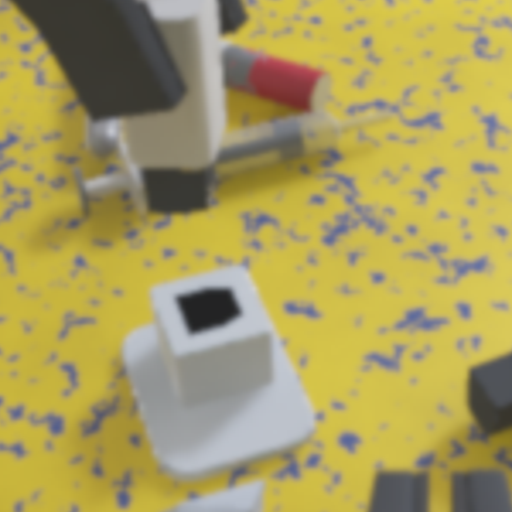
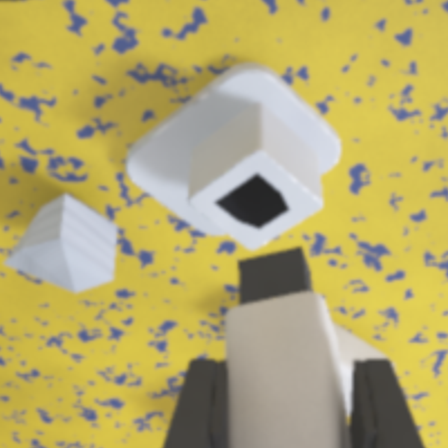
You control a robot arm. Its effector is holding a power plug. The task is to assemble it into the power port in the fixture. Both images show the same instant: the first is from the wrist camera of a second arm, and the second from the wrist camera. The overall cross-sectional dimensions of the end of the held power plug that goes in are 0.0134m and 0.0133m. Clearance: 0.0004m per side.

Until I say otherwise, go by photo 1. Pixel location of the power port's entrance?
[209, 308]

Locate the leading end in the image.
[183, 196]

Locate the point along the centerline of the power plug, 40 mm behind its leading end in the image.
[166, 37]

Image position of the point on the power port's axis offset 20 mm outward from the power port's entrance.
[202, 244]

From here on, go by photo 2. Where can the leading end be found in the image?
[278, 273]

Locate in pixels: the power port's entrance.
[255, 204]

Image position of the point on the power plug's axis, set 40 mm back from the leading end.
[290, 441]

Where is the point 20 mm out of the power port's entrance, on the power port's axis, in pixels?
[255, 266]

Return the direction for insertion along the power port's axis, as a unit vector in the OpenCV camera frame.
[-0.01, -0.74, 0.67]

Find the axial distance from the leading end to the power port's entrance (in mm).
28.0 mm

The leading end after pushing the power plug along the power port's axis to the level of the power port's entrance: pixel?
[275, 183]

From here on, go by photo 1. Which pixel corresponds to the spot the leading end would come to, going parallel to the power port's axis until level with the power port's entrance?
[193, 287]

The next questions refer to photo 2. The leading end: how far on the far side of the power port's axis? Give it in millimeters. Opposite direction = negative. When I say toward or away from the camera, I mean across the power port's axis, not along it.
-6.3

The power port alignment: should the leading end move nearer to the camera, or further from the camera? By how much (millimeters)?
Further, 6.3 mm

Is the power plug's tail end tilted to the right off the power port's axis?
Yes

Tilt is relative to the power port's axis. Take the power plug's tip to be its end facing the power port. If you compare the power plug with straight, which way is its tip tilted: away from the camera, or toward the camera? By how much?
Away from the camera, 2 degrees

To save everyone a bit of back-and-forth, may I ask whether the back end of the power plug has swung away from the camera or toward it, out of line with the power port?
Toward

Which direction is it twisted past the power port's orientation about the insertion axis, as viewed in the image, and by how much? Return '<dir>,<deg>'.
clockwise,26

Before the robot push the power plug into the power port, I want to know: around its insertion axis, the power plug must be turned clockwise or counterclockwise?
Counterclockwise
